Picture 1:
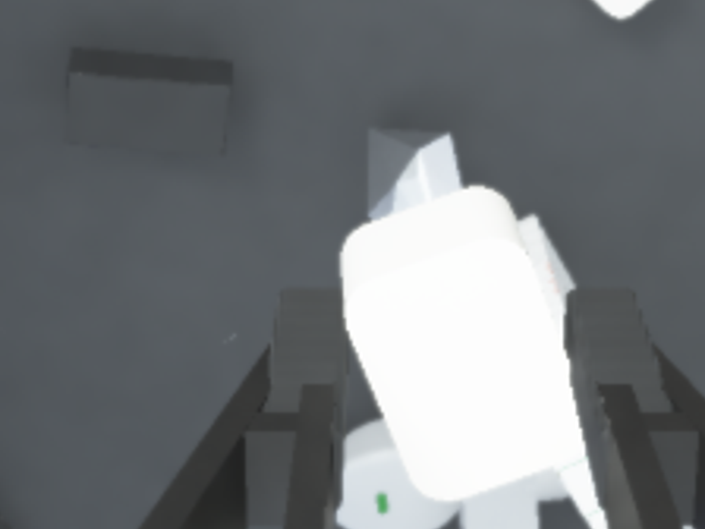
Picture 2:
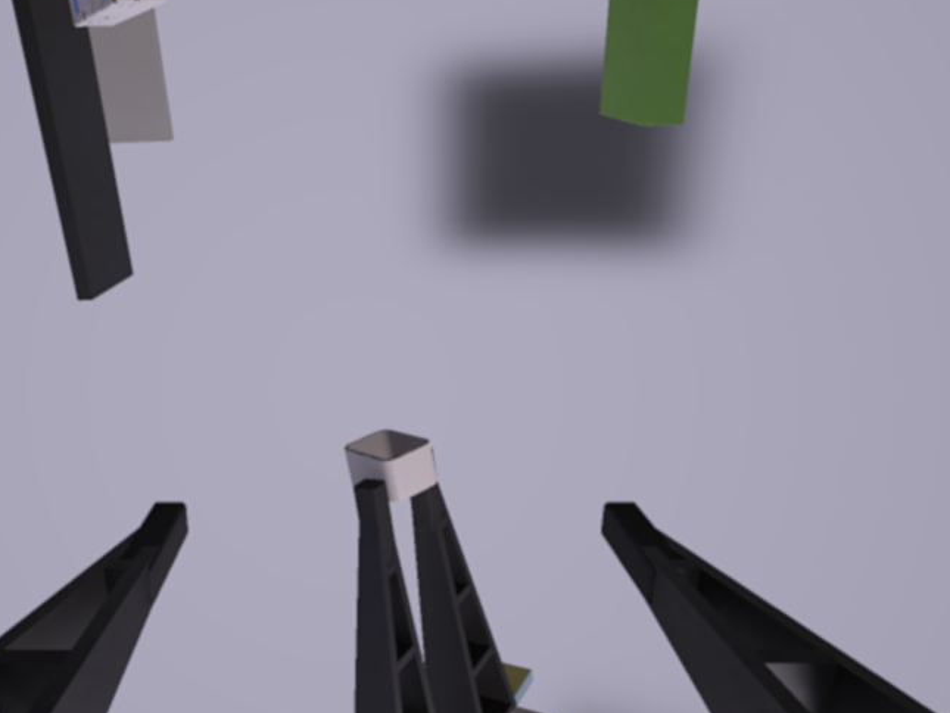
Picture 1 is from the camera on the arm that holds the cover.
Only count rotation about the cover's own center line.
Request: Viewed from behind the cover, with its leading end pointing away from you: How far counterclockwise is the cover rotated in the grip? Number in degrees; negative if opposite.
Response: 20
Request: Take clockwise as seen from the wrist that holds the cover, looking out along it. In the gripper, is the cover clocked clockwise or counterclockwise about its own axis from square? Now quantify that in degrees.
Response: Counterclockwise, 20°
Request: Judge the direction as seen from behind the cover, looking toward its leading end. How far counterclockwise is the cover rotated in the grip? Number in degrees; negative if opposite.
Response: 20
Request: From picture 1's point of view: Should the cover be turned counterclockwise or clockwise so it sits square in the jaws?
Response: Clockwise
